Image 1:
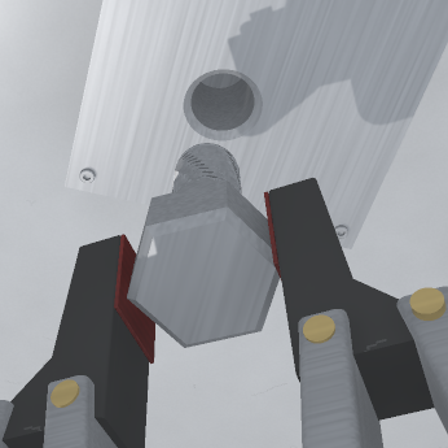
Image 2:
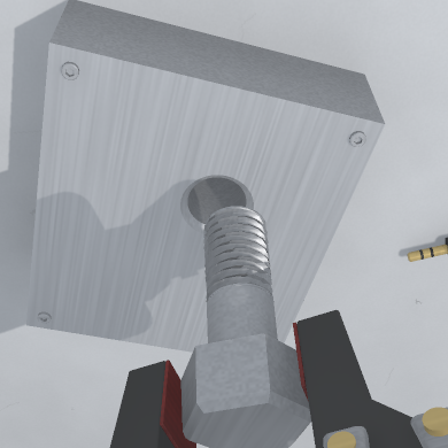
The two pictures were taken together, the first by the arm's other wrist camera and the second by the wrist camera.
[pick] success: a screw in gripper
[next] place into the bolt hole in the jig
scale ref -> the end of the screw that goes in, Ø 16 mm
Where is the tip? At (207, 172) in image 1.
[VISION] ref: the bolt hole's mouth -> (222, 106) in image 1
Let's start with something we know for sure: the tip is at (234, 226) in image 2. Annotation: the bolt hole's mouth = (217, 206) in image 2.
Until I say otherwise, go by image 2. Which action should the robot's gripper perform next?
Tilt the screw's tail end 11° closer to the camera, pivoting on its tip. Move the screw 4.6 mm left and 7.9 mm farther from the camera. Then slide it straight in.
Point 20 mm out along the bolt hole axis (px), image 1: (225, 143)
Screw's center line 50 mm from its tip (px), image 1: (205, 268)
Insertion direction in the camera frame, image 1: [0.00, -0.51, 0.86]
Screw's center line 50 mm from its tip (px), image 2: (247, 404)
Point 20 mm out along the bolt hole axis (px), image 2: (217, 250)
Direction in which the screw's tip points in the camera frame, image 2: [-0.05, -0.81, 0.59]
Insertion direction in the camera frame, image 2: [-0.02, -0.68, 0.74]
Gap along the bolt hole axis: 20.3 mm
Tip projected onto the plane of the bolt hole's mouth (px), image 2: (232, 182)
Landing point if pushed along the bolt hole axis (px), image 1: (206, 132)
